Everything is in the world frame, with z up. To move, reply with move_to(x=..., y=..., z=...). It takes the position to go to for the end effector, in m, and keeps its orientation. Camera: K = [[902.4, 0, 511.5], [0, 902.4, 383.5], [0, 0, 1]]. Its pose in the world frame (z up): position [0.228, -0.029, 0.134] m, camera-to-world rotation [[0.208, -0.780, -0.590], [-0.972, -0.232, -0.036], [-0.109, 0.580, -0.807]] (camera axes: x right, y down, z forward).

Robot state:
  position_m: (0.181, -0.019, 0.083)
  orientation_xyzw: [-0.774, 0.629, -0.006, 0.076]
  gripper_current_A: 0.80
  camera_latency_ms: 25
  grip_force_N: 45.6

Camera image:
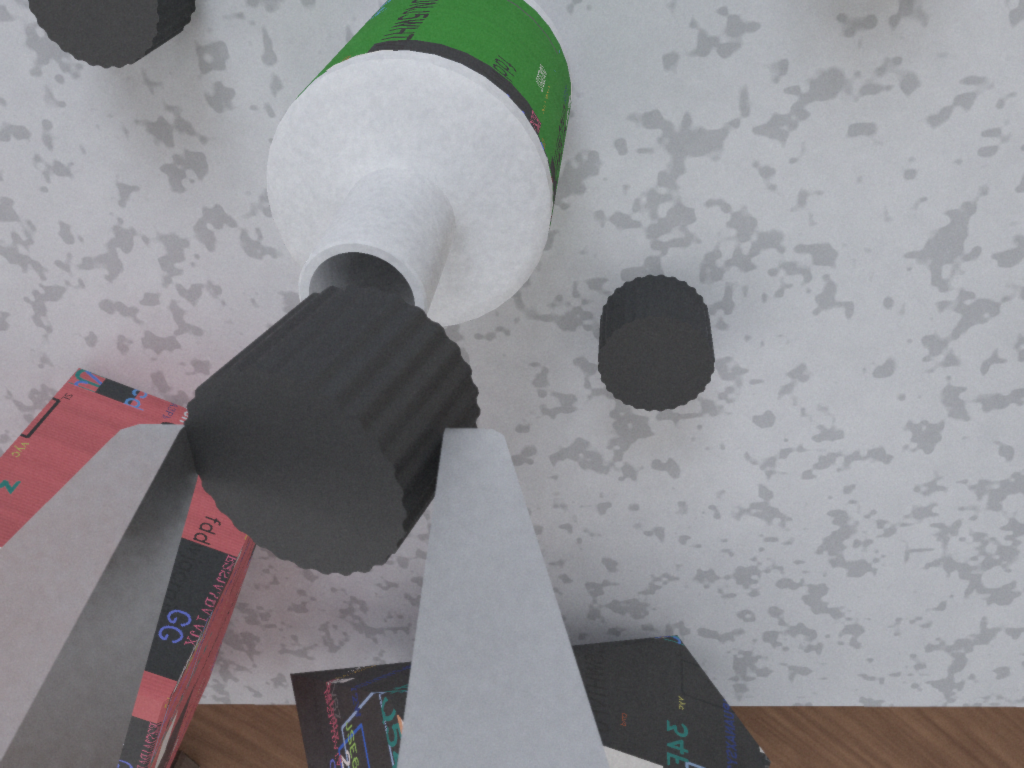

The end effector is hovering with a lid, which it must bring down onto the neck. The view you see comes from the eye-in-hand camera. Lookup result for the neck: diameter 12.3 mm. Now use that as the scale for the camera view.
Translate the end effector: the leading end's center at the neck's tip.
move_to(x=0.182, y=-0.015, z=0.072)
